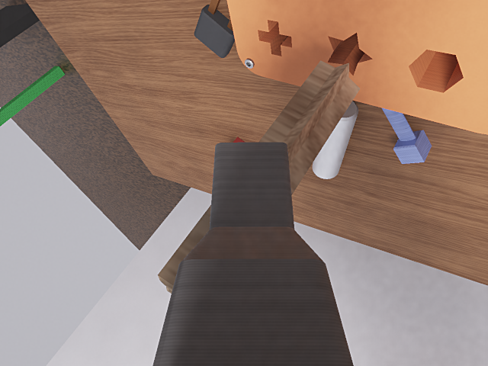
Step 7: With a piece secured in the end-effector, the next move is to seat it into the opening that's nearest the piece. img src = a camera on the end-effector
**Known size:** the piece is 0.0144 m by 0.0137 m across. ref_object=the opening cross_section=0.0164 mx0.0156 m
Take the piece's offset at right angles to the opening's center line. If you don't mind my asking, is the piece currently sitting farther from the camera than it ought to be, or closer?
closer
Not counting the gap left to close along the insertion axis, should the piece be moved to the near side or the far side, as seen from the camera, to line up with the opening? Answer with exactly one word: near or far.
far
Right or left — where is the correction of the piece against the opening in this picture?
Left
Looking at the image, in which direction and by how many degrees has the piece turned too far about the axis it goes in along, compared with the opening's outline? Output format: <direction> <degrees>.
clockwise 10
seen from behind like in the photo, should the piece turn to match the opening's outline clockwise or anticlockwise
anticlockwise
